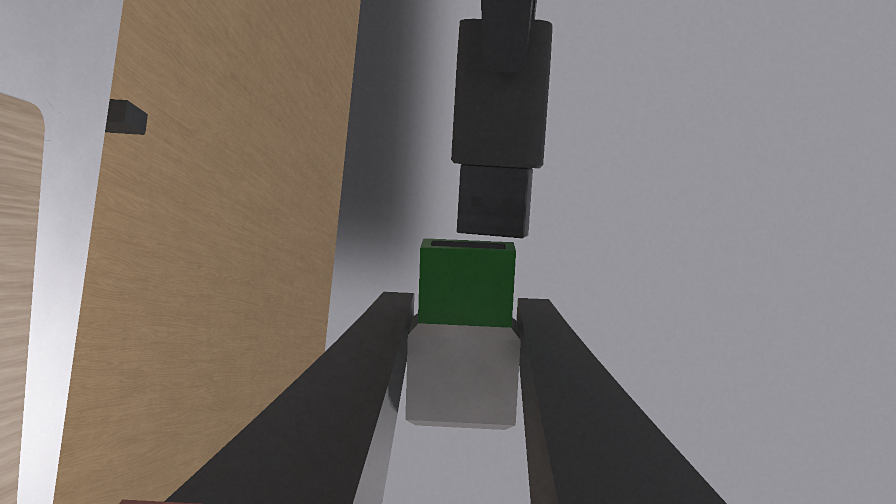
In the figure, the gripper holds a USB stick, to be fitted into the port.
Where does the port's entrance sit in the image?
(468, 244)
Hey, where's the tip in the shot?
(492, 234)
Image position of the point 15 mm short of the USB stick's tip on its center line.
(498, 148)
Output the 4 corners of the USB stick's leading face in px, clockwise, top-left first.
(455, 233), (462, 231), (528, 236), (523, 238)
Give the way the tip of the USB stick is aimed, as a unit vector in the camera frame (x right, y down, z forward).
[-0.06, 0.99, 0.12]
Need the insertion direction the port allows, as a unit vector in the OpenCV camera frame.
[-0.04, 0.98, 0.20]
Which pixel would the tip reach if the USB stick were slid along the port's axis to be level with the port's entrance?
(492, 240)
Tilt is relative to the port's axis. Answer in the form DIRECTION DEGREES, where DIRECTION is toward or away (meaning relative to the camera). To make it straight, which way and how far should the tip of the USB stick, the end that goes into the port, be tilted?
away 5
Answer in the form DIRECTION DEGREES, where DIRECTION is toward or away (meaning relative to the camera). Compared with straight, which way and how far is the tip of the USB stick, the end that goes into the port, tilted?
toward 5
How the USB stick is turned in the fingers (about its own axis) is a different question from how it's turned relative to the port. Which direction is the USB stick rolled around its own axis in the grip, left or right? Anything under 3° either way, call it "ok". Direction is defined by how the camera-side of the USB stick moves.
left
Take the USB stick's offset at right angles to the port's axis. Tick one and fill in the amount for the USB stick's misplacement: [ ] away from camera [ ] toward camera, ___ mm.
Away from camera, 5.0 mm
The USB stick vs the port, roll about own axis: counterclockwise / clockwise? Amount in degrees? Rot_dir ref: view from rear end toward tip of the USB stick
15° clockwise
